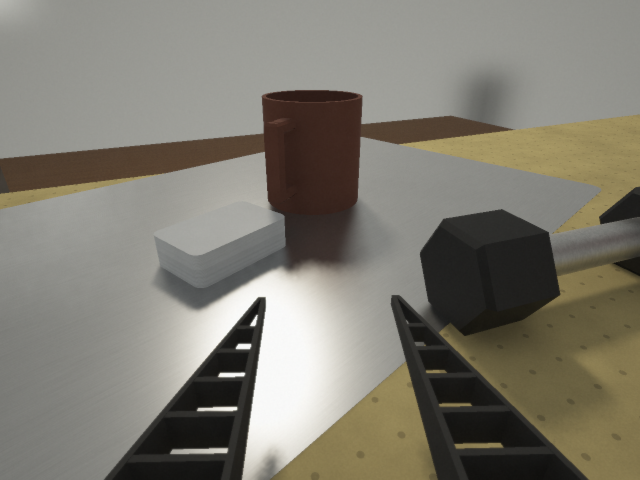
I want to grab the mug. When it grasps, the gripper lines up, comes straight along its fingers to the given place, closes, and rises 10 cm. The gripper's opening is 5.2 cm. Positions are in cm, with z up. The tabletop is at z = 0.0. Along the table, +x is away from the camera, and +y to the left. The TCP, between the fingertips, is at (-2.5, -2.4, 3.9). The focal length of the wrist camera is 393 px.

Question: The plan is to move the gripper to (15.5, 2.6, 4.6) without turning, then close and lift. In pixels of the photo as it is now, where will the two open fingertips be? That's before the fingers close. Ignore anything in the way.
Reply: (231, 163) and (295, 163)

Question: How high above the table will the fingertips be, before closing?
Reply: 4.6 cm

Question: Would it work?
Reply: Yes

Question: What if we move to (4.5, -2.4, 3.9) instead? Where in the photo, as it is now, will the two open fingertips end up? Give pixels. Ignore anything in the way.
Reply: (281, 228) and (371, 227)

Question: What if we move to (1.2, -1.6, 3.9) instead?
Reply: (258, 257) and (362, 256)

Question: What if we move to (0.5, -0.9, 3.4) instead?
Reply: (243, 274) and (350, 272)

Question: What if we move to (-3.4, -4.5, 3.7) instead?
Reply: (316, 318) and (446, 317)

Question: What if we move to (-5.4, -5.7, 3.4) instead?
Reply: (350, 360) and (494, 358)

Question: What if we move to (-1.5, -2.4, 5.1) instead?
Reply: (267, 263) and (389, 262)

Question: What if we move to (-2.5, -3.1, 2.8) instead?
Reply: (283, 322) and (404, 320)

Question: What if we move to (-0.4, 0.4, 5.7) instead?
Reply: (206, 240) and (324, 239)
